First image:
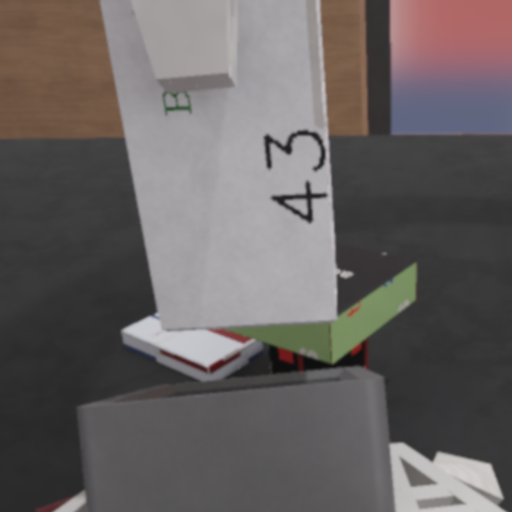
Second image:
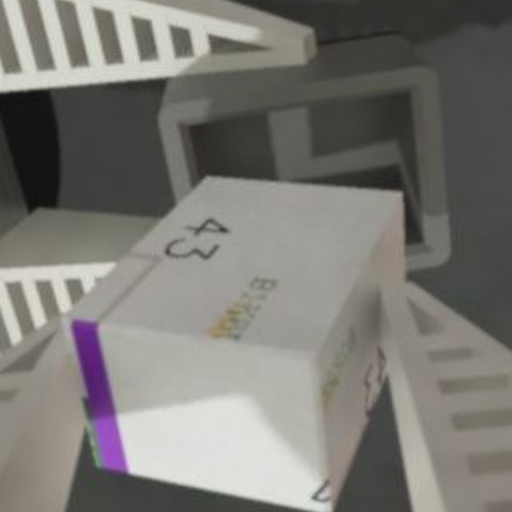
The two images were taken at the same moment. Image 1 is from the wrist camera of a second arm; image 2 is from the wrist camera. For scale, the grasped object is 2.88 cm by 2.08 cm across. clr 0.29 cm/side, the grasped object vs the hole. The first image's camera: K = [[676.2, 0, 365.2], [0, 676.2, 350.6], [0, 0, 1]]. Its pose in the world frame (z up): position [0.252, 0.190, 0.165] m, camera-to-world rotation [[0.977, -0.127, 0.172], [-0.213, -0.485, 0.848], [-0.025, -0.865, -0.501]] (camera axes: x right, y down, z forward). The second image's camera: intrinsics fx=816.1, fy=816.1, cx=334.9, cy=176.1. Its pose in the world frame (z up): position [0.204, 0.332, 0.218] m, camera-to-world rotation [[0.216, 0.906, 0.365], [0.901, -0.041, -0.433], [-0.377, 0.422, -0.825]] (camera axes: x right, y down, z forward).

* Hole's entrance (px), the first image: [248, 382]
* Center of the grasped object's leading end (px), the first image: [260, 287]
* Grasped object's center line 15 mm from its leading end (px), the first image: [248, 177]
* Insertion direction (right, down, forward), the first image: [0.09, 1.00, 0.02]
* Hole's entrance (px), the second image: [312, 189]
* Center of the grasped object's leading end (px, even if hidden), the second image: [308, 247]
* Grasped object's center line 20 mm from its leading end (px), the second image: [255, 327]
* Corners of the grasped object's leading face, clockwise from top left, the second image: [212, 178], [399, 193], [403, 316], [228, 294]
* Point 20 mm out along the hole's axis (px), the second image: [326, 248]
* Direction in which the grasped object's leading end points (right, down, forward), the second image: [0.30, -0.42, 0.86]
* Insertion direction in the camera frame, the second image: [-0.12, -0.38, 0.92]
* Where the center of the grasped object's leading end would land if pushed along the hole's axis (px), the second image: [301, 209]
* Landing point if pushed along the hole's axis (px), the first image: [269, 381]
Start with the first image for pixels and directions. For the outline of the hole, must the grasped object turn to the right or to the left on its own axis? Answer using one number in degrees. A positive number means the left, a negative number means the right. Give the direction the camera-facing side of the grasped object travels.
-3
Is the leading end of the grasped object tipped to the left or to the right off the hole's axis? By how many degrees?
1° right
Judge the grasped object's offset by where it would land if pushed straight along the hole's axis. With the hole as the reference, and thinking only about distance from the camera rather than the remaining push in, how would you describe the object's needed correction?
Further from the camera
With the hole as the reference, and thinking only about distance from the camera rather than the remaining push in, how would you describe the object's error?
Closer to the camera than the target
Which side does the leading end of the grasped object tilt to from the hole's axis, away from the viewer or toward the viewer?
Away
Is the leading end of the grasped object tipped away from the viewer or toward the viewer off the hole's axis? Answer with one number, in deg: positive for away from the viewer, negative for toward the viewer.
24
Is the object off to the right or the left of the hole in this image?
The right
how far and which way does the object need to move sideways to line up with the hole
3 mm left
